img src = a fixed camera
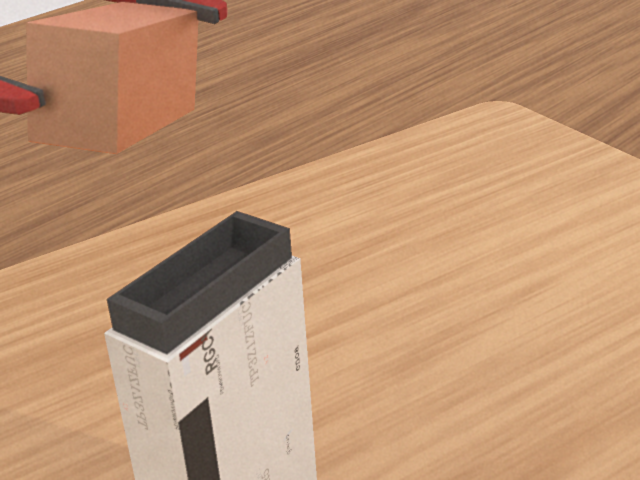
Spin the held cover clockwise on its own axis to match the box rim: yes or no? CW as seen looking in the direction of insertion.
Yes
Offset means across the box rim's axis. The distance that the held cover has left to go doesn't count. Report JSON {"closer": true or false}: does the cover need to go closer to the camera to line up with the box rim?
{"closer": true}
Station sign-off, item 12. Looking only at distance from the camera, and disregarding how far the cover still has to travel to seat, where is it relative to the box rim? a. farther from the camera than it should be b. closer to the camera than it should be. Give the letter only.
a
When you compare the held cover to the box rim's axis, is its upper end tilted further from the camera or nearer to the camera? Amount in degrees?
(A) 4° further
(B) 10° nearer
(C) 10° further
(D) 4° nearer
C
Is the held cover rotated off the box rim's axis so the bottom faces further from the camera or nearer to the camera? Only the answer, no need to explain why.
Nearer
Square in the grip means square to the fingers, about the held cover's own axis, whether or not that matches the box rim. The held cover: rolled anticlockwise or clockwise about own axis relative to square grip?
Anticlockwise
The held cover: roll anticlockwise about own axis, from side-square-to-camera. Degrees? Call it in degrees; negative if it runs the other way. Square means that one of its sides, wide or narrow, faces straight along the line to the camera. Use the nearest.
-23
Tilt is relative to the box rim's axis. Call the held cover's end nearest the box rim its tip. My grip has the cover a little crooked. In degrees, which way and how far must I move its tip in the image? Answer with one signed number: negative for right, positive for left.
-10°
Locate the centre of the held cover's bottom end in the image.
[118, 124]
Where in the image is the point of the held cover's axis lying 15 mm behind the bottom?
[119, 67]
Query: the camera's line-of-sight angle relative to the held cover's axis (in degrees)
76
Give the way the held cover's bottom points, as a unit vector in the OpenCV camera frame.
[-0.08, 0.94, 0.33]
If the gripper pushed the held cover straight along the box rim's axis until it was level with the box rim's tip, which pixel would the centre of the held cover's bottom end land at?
[139, 239]
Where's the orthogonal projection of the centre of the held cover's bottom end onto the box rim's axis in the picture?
[186, 143]
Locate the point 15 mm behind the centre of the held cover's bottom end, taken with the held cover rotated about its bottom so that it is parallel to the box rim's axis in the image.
[109, 70]
